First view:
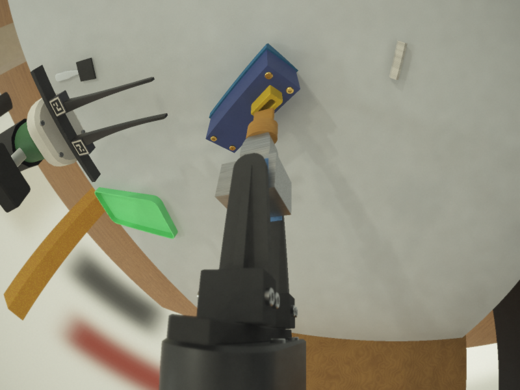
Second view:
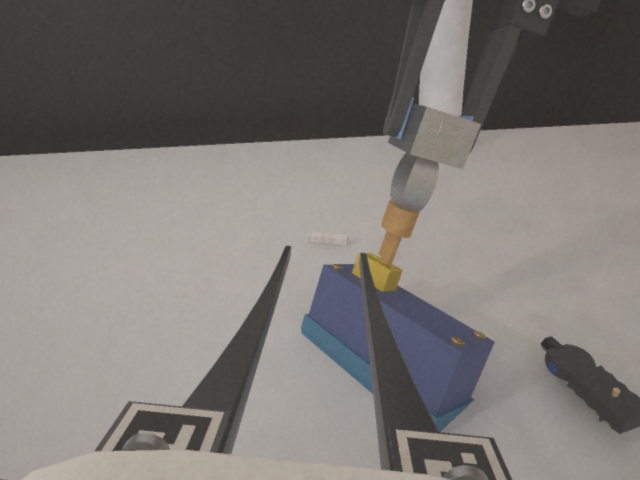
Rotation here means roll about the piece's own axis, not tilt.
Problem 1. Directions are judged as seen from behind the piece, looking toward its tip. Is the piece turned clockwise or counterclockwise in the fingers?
counterclockwise
